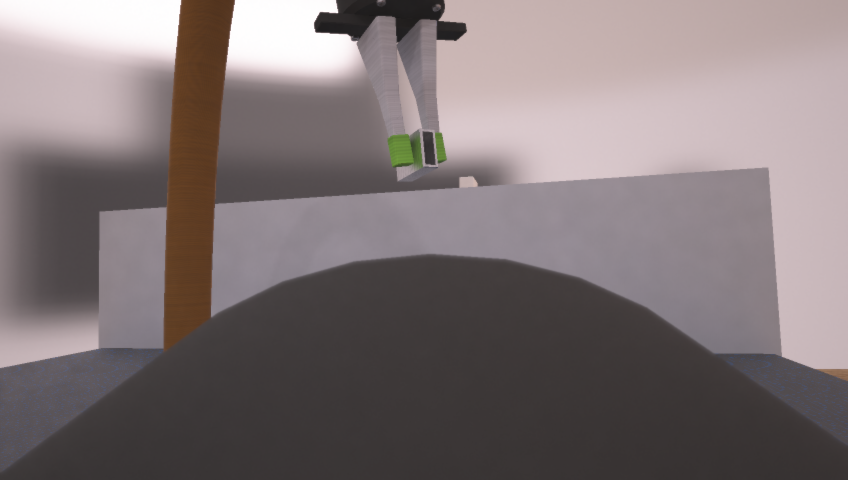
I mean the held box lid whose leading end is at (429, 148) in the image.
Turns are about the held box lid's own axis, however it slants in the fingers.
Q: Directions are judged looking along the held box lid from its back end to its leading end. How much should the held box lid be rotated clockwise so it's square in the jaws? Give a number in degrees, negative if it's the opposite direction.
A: 7
